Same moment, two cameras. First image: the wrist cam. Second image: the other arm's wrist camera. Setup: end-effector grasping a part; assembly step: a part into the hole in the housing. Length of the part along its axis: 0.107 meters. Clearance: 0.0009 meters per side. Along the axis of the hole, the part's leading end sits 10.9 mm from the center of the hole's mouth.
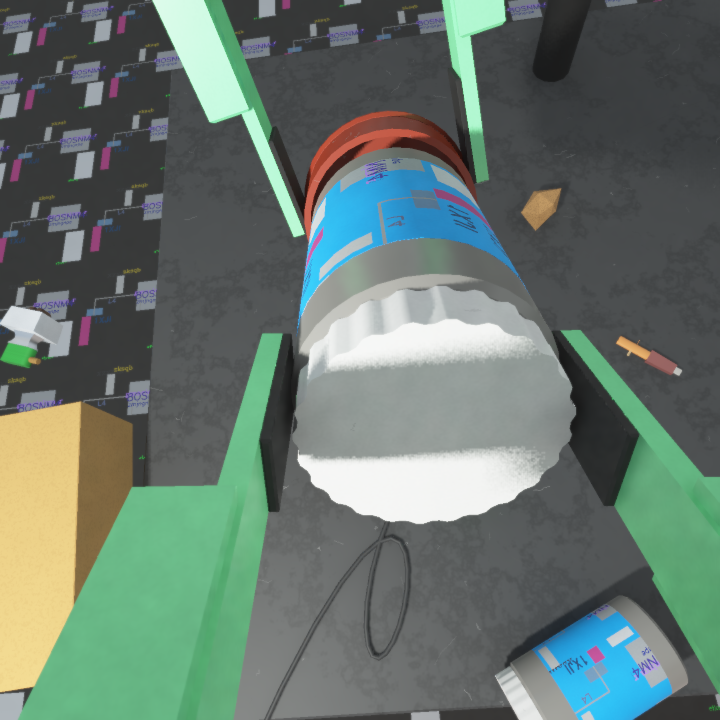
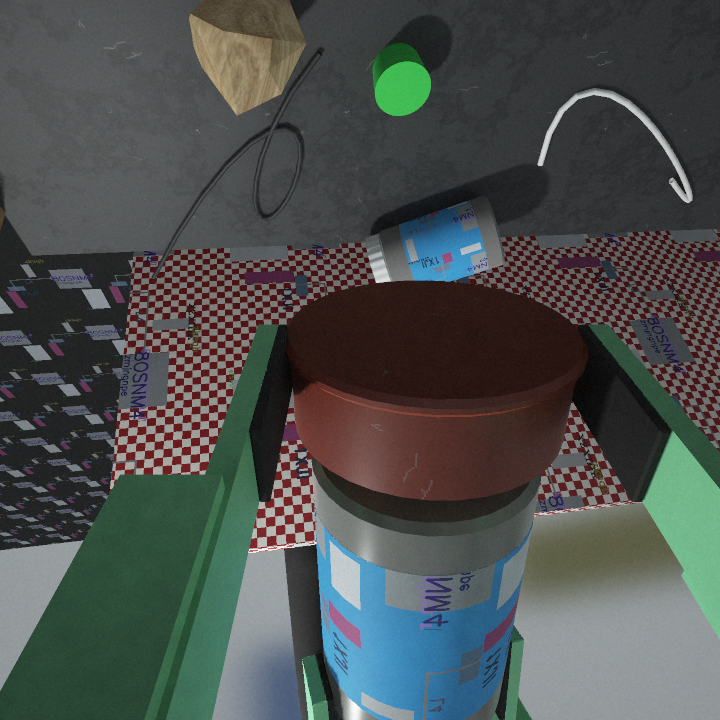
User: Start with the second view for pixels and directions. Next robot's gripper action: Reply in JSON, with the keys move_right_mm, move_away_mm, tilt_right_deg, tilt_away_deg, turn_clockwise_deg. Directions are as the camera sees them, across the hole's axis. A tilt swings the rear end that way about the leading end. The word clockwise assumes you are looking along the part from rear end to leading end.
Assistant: {"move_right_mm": -0.2, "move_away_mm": 0.4, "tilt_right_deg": 0, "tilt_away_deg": 0, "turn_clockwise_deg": 0}
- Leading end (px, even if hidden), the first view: (393, 231)
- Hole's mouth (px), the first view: (391, 221)
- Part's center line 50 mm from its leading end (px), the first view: (406, 298)
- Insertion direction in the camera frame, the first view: [-0.02, -0.60, 0.80]
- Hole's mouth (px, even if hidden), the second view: (425, 410)
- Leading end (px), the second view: (424, 445)
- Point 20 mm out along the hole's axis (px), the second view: (422, 471)
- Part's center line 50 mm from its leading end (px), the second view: (416, 575)
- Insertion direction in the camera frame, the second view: [-0.01, -0.89, -0.45]
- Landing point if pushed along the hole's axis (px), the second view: (426, 410)
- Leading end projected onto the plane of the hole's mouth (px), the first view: (391, 220)
